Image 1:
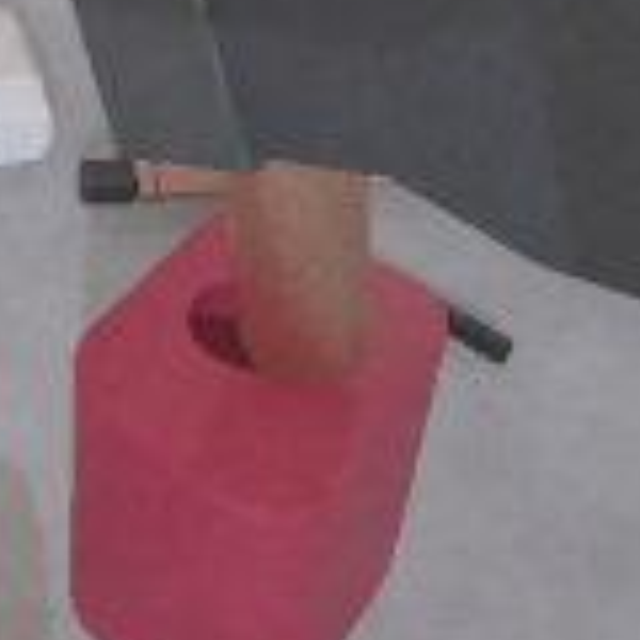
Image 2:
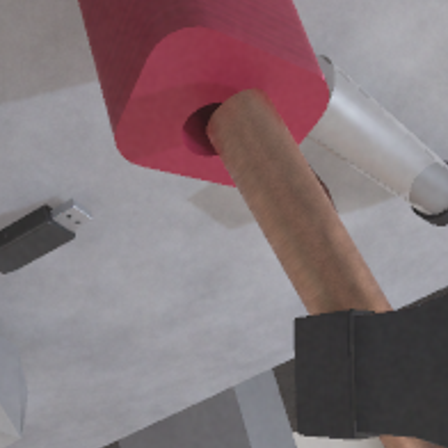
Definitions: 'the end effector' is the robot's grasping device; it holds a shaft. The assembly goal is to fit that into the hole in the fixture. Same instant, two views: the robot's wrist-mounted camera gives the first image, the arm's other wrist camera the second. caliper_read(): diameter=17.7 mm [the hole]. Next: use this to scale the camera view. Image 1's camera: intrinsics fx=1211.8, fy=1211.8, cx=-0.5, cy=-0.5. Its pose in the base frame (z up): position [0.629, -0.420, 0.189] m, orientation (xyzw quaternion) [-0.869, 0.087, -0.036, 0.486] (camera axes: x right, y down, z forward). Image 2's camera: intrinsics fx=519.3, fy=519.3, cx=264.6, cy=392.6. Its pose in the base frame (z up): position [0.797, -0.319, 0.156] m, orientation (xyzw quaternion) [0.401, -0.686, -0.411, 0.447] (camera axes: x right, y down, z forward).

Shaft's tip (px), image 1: (305, 334)
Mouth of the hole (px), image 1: (248, 322)
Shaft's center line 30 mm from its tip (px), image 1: (296, 207)
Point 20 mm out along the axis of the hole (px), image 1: (260, 220)
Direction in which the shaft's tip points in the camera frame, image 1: [0.20, 0.71, 0.67]
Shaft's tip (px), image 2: (238, 117)
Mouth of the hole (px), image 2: (214, 130)
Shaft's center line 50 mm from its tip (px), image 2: (338, 291)
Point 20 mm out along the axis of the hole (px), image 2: (235, 193)
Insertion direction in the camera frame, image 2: [-0.28, -0.92, 0.26]
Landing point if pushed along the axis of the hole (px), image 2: (233, 103)
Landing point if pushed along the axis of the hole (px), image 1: (301, 355)
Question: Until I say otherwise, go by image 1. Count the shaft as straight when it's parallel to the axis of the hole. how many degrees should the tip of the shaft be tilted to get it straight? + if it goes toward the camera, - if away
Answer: +14°
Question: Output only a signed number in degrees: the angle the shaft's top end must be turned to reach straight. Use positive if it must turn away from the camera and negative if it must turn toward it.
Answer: 14
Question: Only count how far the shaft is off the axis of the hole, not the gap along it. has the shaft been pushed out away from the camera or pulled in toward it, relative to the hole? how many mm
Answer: pulled in toward the camera, 4.1 mm
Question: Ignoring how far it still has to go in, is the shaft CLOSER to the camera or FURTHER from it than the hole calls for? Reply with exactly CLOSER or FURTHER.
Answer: CLOSER
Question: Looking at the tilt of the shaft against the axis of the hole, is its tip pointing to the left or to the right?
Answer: Right
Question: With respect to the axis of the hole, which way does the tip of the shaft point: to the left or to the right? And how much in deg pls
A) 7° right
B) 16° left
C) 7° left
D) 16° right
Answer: A
